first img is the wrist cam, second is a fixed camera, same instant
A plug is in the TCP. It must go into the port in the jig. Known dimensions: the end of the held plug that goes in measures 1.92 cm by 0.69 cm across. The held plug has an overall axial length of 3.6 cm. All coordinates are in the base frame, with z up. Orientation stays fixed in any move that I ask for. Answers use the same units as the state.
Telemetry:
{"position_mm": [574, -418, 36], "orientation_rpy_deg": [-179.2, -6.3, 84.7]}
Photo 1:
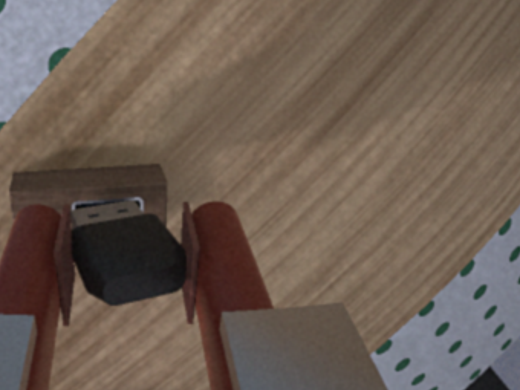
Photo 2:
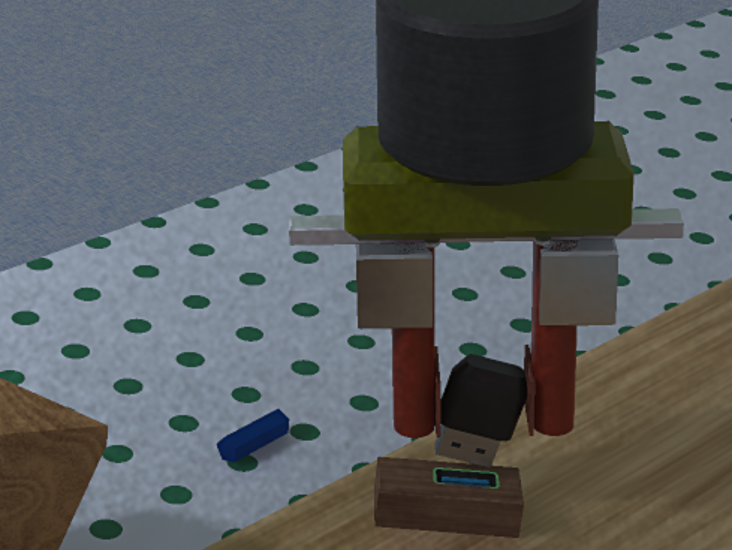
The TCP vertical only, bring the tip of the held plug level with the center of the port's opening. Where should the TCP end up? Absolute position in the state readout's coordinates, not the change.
[574, -418, 30]

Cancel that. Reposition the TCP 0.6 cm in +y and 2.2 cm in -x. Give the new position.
[552, -412, 36]
